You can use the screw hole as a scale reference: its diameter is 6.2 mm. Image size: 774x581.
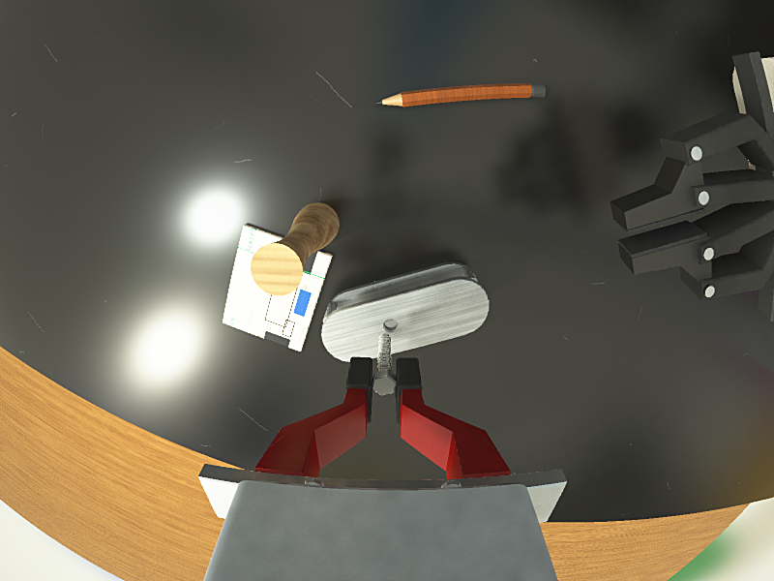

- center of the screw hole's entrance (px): (390, 325)
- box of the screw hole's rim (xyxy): [384, 320, 397, 331]
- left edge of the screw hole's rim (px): (384, 325)
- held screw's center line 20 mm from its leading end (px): (384, 360)
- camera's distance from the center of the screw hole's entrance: 18.2 cm
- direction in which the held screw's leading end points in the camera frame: [0.00, -0.36, 0.93]
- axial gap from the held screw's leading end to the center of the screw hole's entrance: 0.4 cm
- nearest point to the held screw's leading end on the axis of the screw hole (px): (390, 329)
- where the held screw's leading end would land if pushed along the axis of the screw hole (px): (384, 334)
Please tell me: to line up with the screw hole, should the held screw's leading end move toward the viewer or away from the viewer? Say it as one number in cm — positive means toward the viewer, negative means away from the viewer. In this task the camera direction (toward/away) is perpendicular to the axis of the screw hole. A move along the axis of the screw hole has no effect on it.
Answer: 0.5
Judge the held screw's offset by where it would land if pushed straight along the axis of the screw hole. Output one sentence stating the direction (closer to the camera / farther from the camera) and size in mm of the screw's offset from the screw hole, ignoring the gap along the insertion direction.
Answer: The screw is 5 mm farther from the camera.
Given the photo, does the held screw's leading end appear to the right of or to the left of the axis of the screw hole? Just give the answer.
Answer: left
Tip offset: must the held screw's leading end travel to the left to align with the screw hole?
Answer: no
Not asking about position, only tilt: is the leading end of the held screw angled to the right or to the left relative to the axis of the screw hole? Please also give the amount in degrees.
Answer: 0°
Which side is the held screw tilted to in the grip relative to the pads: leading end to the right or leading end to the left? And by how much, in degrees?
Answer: 0°
